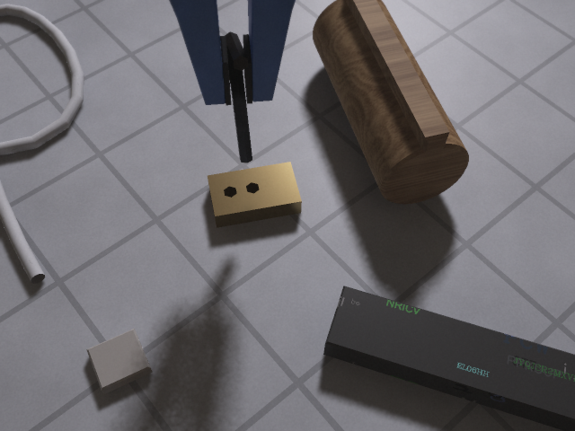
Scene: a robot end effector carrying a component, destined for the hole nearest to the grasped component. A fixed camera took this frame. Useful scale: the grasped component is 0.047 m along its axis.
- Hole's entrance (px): [252, 187]
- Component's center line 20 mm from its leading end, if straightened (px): [243, 122]
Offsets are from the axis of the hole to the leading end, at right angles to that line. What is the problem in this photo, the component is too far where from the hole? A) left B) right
A
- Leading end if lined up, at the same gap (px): [251, 160]
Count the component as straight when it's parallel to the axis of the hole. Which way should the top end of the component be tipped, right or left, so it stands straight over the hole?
It should be tipped right.
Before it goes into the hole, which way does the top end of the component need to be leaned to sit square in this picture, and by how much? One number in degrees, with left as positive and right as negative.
-2°
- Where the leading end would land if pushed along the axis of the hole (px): [248, 187]
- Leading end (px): [246, 159]
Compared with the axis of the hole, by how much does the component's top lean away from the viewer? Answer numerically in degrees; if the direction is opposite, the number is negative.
+18
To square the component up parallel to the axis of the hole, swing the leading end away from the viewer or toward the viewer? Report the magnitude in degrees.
18° away
